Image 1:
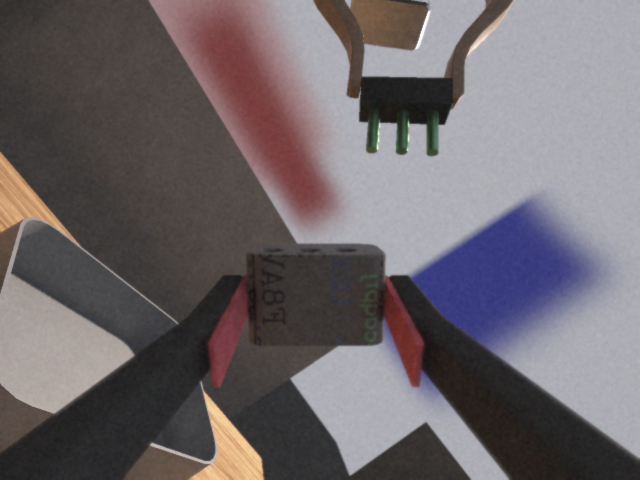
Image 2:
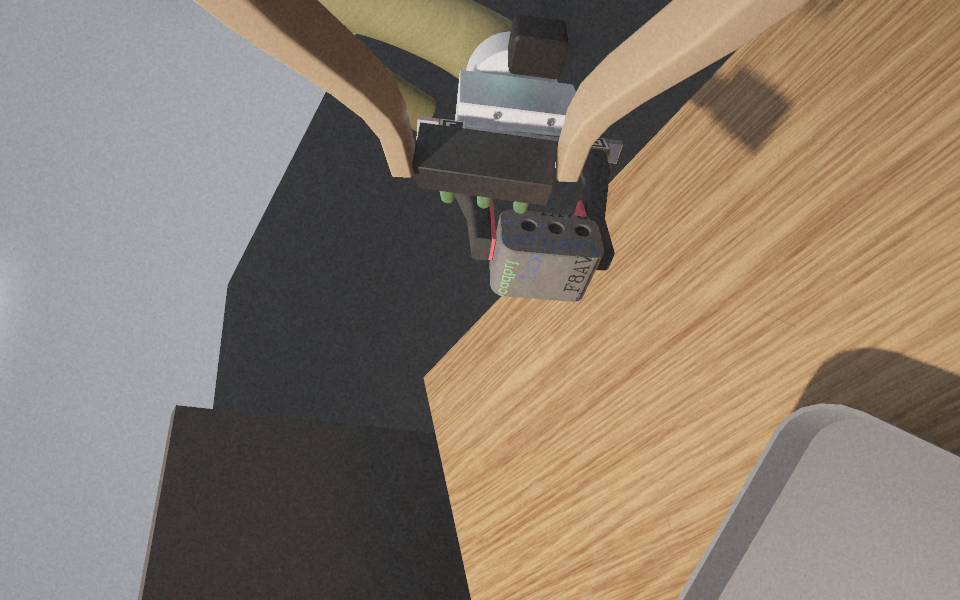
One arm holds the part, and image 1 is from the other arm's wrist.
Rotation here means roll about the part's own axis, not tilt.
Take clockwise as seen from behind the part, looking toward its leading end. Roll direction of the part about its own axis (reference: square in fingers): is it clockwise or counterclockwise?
clockwise
